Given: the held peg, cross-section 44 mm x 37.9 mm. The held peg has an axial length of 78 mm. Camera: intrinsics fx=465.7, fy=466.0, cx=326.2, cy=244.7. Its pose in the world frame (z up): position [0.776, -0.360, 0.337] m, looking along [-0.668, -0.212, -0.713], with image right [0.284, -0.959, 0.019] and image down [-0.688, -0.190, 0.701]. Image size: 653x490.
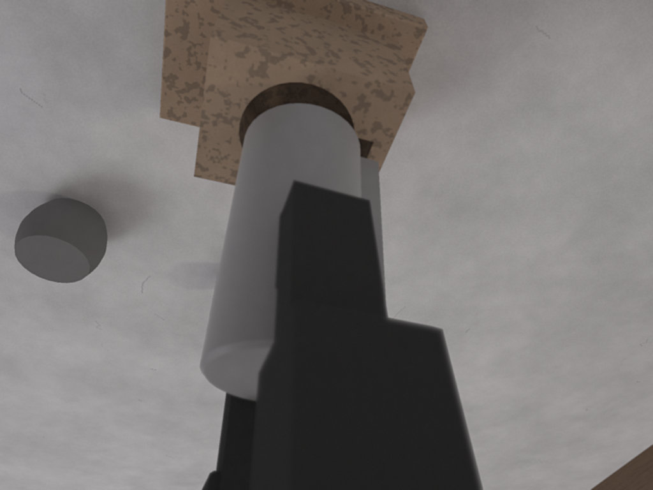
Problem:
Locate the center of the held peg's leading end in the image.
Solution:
(302, 149)

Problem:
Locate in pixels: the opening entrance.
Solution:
(297, 137)

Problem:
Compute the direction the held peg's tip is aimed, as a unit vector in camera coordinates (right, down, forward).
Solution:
[0.03, -0.81, 0.59]

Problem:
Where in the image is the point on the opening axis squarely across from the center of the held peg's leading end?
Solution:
(296, 147)

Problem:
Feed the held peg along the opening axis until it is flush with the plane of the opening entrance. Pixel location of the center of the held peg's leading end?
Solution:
(302, 139)

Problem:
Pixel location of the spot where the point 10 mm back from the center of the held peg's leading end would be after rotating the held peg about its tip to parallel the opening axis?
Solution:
(301, 167)

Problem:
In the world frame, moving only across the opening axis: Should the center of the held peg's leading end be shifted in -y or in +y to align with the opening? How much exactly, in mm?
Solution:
+y, 2 mm

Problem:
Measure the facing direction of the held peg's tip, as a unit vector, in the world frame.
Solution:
[0.17, 0.00, -0.99]

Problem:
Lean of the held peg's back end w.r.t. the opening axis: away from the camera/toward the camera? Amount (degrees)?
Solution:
Away, 9°

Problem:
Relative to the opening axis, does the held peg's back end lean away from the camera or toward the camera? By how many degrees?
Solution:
Away, 9°

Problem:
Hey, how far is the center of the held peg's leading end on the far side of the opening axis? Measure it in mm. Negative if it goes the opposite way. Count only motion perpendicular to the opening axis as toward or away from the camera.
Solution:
1

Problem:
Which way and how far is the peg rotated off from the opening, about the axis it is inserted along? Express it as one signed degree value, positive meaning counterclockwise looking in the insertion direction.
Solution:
-3°

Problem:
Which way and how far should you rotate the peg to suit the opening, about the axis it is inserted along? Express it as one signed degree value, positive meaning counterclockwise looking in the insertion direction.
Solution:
+3°

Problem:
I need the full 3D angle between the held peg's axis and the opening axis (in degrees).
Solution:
10°
